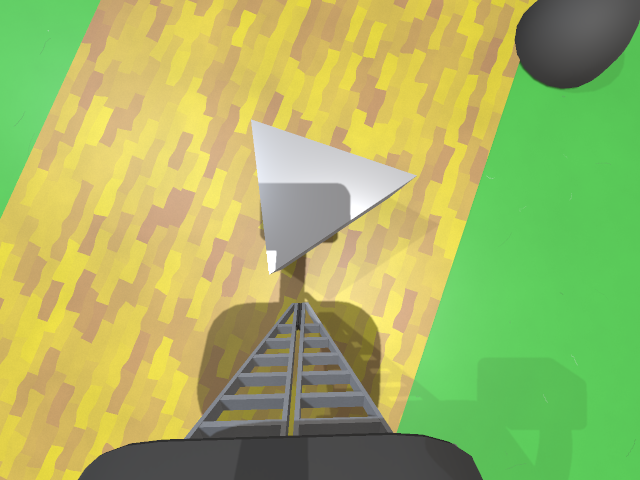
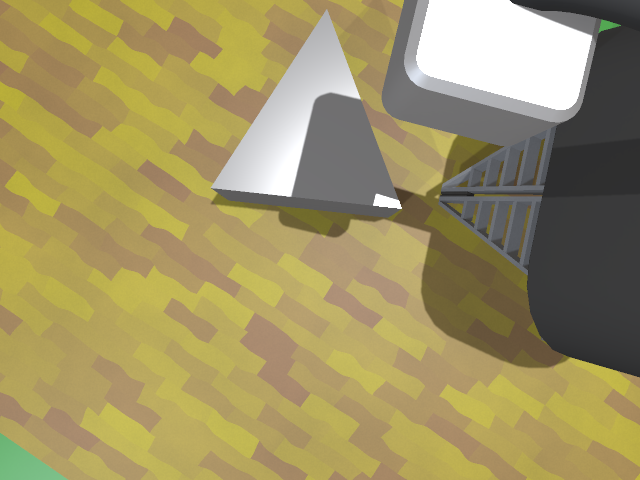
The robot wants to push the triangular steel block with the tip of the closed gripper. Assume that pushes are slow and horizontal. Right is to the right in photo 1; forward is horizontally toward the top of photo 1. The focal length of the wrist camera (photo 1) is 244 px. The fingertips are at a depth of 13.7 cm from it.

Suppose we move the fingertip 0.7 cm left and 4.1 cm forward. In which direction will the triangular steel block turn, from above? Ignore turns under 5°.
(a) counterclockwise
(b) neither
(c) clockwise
c

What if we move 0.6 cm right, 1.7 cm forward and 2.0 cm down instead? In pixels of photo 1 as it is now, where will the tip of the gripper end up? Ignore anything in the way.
[312, 272]

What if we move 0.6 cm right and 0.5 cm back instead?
[311, 314]

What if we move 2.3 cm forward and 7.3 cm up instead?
[281, 275]

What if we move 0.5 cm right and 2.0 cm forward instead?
[309, 269]
